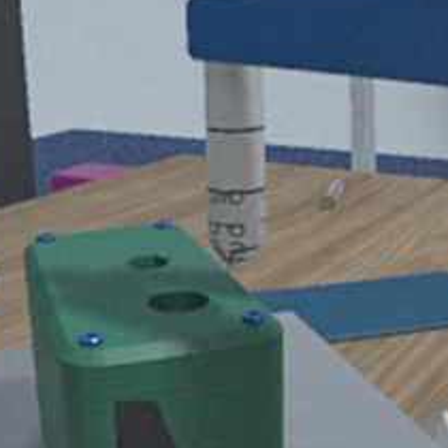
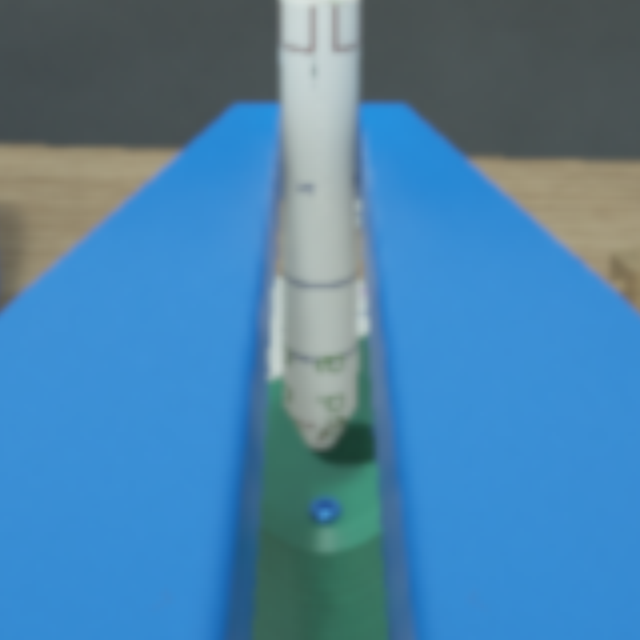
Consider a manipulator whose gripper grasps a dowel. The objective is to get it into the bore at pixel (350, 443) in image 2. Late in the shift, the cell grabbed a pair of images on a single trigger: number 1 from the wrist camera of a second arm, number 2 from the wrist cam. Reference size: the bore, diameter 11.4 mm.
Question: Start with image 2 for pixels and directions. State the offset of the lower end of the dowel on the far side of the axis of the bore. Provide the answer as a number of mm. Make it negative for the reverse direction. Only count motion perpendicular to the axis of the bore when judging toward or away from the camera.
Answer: -13
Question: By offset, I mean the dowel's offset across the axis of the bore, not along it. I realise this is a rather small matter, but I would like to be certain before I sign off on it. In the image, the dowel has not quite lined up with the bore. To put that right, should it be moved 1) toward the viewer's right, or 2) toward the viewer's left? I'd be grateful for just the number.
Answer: 1
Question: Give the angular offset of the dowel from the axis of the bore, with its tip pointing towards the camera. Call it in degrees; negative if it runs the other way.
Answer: -1
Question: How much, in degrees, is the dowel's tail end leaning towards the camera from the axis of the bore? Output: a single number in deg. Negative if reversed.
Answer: 1
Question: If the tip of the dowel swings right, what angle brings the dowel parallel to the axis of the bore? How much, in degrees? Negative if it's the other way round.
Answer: 2
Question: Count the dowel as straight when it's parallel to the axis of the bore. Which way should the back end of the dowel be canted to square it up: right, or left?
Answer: It should be canted left.
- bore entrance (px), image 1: (178, 301)
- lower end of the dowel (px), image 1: (236, 269)
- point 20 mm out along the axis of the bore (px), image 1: (173, 193)
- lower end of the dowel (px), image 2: (320, 441)
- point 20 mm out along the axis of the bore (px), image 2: (346, 311)
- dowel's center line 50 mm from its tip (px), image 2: (320, 69)
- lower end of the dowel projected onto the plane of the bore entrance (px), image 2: (322, 501)
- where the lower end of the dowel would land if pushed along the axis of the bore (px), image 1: (237, 318)
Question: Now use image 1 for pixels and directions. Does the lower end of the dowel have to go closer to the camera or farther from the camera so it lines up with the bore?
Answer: farther
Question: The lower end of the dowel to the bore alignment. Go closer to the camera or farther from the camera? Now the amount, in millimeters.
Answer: farther, 10 mm
